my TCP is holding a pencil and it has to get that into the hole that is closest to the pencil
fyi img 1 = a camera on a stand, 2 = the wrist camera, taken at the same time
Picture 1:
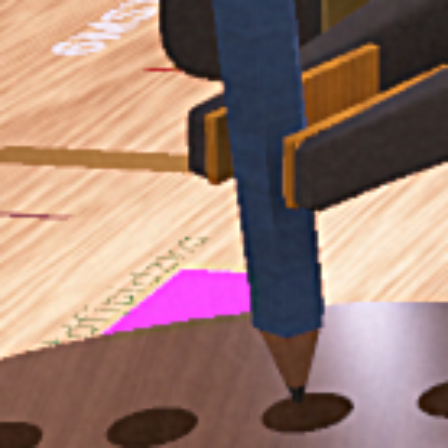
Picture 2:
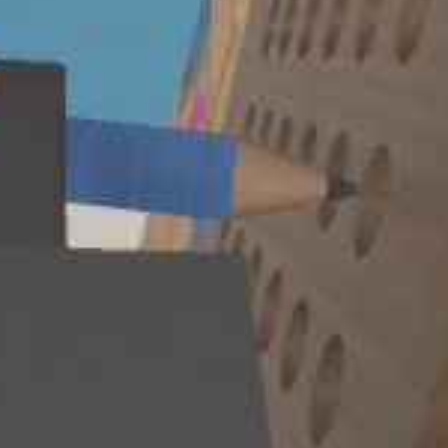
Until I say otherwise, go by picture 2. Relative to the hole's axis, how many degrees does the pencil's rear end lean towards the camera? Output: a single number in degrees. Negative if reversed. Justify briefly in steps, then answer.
If it were straight, the pencil would be seen about 77° from end-on
It's seen about 87° from end-on
Its rear end leans 87 - 77 = 10° further from the camera, so its leading end points nearer to the camera
Answer: -10

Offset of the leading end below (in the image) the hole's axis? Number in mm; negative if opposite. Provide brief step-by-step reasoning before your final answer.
Leading end at (356,190), hole at (371,201)
Gap along the axis ≈ 1.3 mm
Pushed straight in, it lands at (372,193)
Its miss has a component of 7.7 px toward the top of the picture
Scale that way ≈ 12.77 px/mm
Offset = 7.7 / 12.77 = 0.6 mm
Answer: -0.6
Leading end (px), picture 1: (298,401)
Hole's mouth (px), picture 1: (307,412)
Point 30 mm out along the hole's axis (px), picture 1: (243,107)
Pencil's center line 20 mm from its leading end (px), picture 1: (277,217)
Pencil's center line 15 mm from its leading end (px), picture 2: (166,170)
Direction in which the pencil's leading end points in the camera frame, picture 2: [0.99, 0.09, -0.13]
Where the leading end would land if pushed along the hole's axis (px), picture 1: (301,413)

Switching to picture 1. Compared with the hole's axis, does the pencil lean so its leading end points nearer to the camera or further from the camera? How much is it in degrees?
11° further

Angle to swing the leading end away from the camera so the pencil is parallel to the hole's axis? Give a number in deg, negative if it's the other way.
-11
